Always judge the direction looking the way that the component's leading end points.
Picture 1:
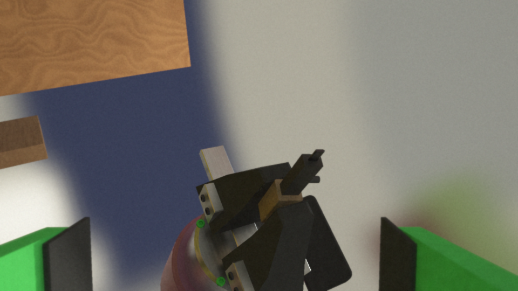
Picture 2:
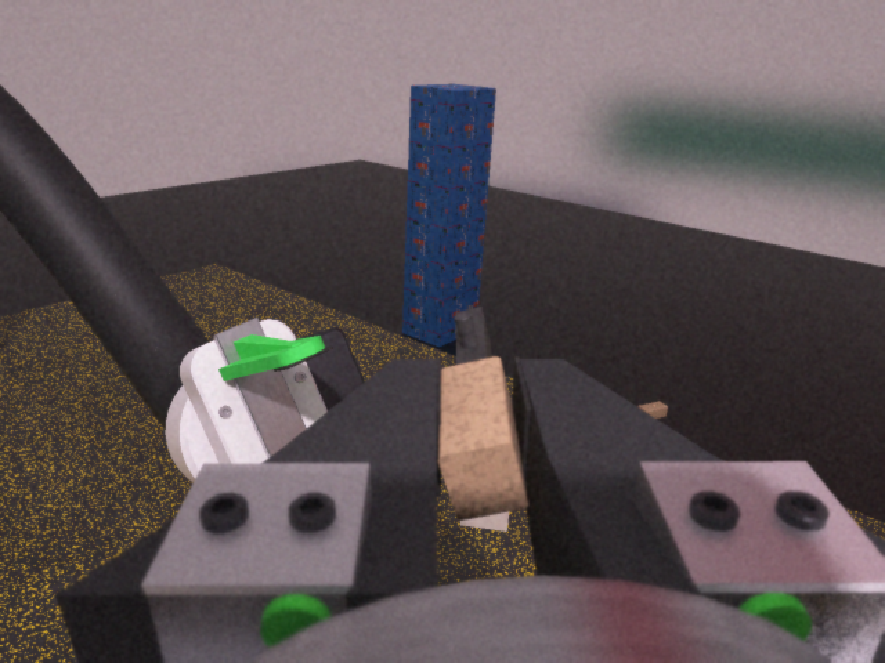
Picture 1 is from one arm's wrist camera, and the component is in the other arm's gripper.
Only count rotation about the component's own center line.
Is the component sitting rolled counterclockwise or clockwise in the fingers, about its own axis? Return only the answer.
counterclockwise

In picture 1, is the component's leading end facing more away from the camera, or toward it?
toward

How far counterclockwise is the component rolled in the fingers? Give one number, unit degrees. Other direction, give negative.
14.6
